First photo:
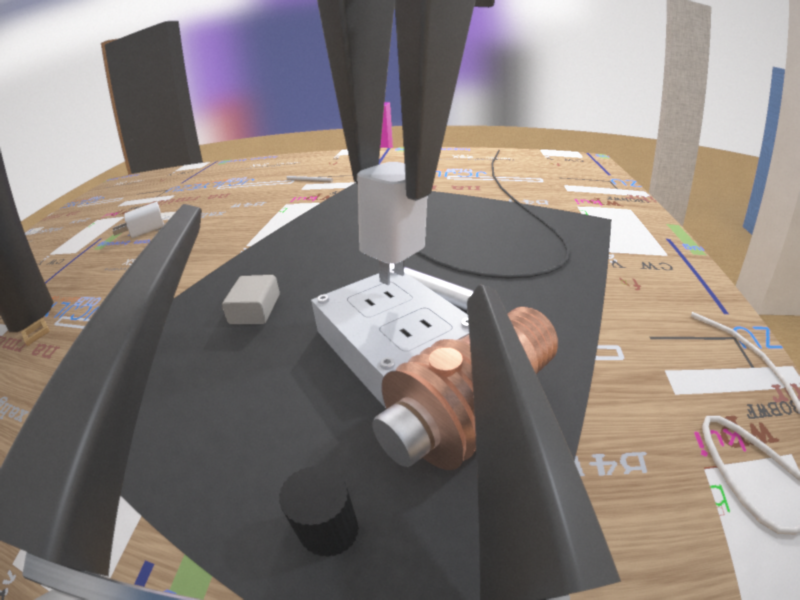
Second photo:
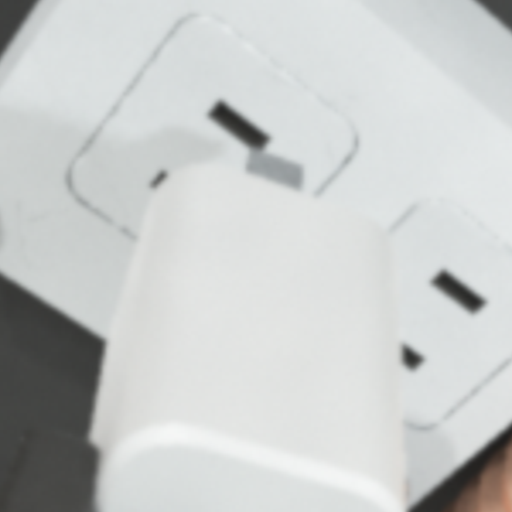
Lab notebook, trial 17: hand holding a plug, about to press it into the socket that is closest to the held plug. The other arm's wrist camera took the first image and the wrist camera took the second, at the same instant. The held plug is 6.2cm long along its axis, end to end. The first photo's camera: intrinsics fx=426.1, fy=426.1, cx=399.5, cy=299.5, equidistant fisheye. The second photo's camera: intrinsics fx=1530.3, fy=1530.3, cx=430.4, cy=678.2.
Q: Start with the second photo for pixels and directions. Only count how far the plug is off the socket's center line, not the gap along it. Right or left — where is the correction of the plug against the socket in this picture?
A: Left
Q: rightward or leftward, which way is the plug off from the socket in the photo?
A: rightward
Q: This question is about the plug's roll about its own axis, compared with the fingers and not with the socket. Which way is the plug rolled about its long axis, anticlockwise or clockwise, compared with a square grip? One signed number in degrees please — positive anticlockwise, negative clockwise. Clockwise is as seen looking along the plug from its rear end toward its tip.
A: 0
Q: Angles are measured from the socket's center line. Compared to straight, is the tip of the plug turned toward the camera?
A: No
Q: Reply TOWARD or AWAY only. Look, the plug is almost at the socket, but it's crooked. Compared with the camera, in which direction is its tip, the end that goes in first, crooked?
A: AWAY
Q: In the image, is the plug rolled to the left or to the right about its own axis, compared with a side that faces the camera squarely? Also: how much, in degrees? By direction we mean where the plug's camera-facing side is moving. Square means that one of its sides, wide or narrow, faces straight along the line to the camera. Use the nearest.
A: right, 14 degrees
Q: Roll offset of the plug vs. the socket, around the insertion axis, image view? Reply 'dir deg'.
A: ccw 18
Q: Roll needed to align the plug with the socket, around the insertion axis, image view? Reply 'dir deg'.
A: cw 18
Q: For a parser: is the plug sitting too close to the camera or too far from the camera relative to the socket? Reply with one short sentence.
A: It is too close to the camera.
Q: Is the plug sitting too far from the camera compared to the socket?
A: No
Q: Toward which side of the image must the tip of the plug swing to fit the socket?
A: Right
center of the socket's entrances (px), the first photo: (379, 298)
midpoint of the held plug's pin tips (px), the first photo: (391, 279)
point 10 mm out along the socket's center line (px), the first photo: (377, 283)
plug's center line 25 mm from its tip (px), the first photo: (392, 238)
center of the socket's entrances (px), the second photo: (210, 162)
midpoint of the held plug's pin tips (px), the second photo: (258, 205)
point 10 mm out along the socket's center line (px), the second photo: (198, 207)
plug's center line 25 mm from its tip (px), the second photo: (248, 334)
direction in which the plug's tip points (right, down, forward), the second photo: [-0.03, -0.75, 0.66]
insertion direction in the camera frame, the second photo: [0.05, -0.76, 0.65]
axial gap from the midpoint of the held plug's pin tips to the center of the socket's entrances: 12.5 mm
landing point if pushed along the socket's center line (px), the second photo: (270, 148)
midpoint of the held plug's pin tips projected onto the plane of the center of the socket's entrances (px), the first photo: (393, 297)
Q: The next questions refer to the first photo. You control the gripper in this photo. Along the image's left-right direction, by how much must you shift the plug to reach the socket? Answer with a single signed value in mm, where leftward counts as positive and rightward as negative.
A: +8.0 mm
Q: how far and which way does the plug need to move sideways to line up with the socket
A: 8.0 mm left
